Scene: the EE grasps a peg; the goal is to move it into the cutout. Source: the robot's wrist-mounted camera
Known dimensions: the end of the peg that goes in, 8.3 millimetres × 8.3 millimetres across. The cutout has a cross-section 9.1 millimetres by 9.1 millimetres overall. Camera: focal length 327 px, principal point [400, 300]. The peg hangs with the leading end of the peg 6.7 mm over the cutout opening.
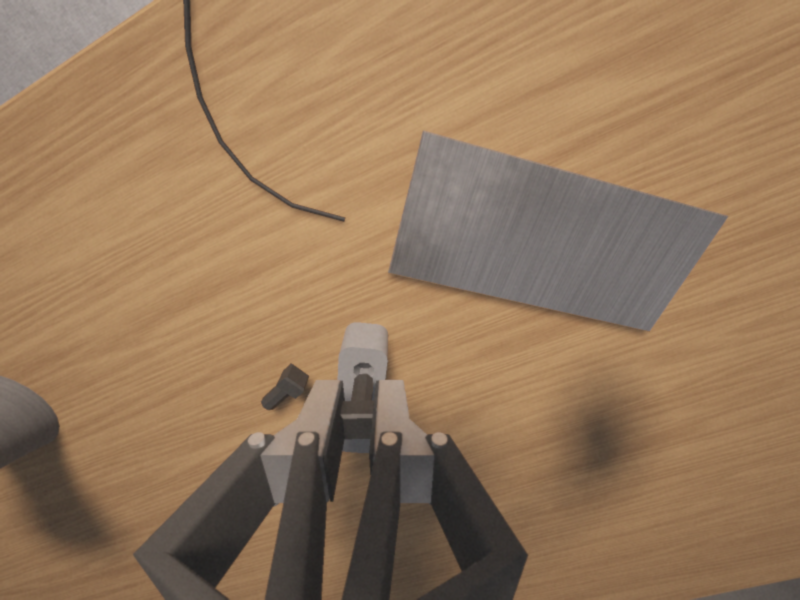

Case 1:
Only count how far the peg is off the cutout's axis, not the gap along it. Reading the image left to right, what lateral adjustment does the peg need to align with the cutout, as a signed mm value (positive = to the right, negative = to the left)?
-0.7 mm
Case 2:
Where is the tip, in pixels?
[363, 380]
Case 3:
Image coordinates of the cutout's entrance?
[363, 371]
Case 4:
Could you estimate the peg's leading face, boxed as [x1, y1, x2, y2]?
[354, 373, 373, 388]
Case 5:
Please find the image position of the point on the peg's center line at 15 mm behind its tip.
[361, 404]
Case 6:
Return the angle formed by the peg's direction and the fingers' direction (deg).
2.4
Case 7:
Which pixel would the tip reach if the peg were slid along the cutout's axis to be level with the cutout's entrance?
[365, 371]
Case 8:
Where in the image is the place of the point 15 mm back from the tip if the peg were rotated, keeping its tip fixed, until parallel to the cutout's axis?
[360, 405]
